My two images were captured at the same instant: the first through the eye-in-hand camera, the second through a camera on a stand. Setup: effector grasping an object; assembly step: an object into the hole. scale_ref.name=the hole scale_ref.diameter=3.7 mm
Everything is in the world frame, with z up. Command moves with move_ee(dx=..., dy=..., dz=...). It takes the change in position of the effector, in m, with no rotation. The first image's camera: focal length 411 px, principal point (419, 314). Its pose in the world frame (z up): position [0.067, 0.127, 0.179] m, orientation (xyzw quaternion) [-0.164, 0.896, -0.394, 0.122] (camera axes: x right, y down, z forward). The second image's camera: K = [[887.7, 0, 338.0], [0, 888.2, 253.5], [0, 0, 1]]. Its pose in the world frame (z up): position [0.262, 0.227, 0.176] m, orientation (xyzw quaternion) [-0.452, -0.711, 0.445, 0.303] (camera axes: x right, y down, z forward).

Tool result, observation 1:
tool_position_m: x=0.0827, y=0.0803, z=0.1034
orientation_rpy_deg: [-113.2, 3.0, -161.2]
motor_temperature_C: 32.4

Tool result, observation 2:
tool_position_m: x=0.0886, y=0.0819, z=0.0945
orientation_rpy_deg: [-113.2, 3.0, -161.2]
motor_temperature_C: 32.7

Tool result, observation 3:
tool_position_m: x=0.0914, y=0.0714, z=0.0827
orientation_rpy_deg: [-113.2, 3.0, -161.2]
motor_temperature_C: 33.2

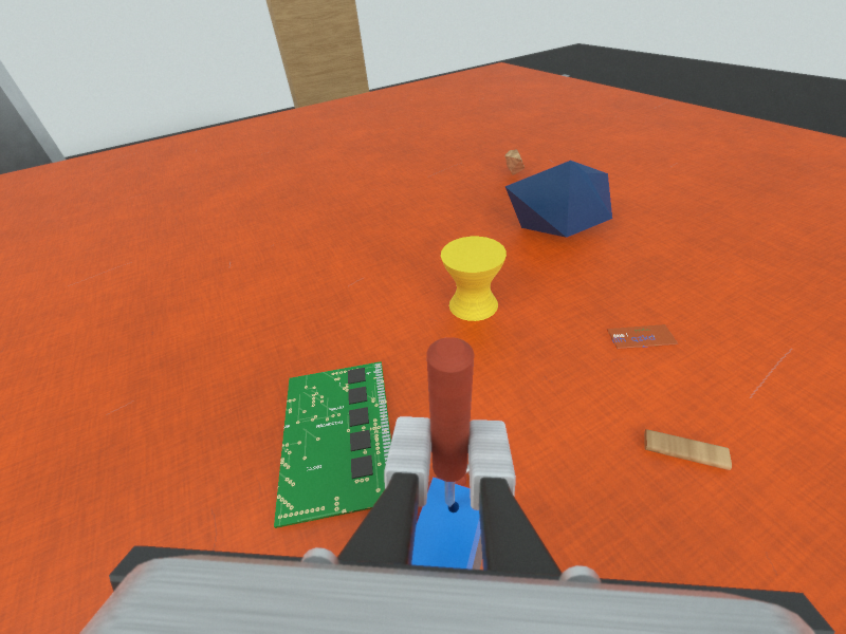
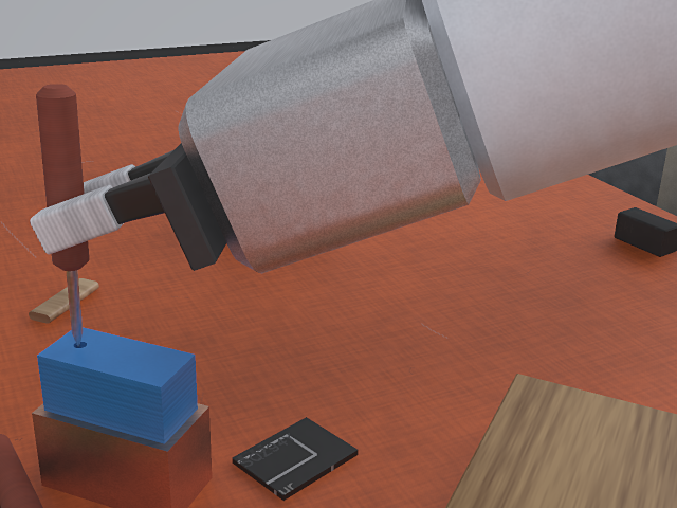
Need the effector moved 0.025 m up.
move_ee(dx=0.0000, dy=0.0000, dz=0.0250)

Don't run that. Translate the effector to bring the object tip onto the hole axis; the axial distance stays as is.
move_ee(dx=-0.0012, dy=-0.0004, dz=0.0000)
